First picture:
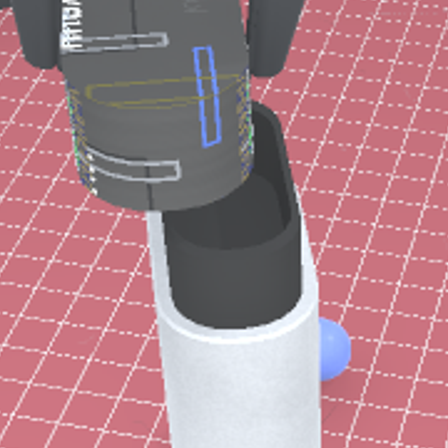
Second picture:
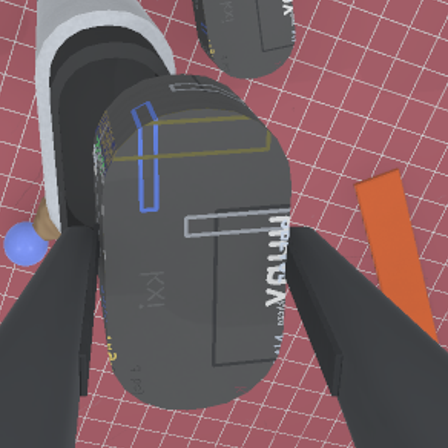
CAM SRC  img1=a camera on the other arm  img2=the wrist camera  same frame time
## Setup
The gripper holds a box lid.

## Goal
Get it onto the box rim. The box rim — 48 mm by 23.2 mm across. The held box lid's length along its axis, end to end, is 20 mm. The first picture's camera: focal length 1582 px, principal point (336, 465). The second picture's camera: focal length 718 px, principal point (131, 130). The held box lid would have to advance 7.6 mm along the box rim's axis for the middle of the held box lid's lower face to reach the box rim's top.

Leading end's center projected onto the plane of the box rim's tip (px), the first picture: (165, 152)

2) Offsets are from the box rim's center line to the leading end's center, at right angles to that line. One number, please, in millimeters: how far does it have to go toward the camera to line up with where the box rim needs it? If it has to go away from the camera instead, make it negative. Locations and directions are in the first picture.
+7 mm
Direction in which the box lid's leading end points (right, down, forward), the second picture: [-0.12, -0.33, 0.94]
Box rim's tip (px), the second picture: (116, 165)
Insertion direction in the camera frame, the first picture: [0.00, 0.69, 0.73]
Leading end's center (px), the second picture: (175, 215)
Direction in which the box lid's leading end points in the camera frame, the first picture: [0.00, 0.69, 0.73]
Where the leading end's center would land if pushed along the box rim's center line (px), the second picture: (168, 198)
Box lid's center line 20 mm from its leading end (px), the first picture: (151, 14)

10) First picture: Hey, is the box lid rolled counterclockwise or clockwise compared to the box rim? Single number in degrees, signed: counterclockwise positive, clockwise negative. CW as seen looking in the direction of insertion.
-1

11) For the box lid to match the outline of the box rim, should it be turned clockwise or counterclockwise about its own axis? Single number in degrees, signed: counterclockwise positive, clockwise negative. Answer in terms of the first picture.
+1

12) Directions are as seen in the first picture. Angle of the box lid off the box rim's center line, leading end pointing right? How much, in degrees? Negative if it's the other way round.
0

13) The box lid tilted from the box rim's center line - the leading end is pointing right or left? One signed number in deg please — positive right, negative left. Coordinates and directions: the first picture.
0

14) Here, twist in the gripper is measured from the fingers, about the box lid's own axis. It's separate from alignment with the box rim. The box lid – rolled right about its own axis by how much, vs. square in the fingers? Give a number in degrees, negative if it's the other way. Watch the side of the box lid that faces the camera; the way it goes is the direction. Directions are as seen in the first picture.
+1
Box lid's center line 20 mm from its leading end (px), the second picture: (197, 271)
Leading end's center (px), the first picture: (161, 116)
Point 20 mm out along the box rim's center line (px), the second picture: (128, 212)
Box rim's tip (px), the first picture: (224, 173)

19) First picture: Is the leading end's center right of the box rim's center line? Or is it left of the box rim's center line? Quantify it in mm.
Left, 10 mm

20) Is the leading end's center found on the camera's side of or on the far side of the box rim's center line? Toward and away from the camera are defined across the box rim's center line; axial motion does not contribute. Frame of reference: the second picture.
Far side

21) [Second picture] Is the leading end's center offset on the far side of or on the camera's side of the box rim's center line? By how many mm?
Far side, 10 mm
